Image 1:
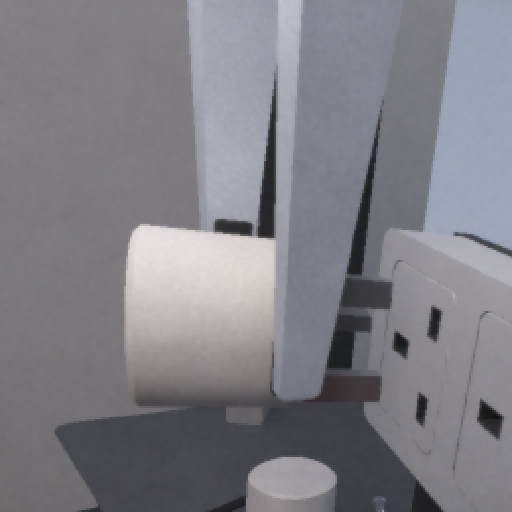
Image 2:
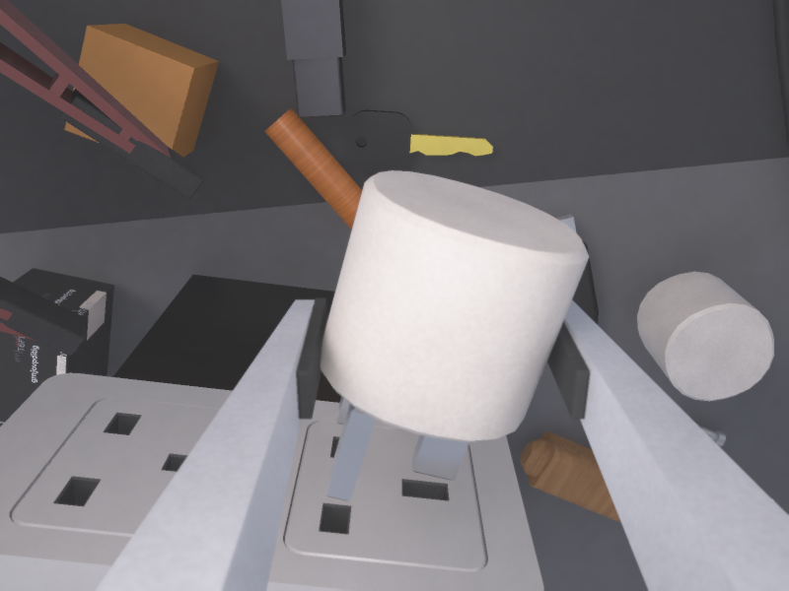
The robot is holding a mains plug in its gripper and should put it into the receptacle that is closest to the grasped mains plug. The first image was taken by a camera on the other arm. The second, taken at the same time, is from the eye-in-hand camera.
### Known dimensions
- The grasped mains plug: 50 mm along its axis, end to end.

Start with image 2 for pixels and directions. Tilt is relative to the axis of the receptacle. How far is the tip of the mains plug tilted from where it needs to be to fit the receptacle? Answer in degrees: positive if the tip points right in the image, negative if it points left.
-8.3°
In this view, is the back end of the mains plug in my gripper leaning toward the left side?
No
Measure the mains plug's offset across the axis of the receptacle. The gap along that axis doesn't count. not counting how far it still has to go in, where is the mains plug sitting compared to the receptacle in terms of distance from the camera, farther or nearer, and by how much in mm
nearer, 6.6 mm
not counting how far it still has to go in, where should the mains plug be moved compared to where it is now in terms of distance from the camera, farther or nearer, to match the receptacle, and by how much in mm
farther, 6.6 mm
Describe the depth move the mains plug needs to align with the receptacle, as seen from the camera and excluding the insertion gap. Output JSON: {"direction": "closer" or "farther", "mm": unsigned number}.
{"direction": "farther", "mm": 6.6}
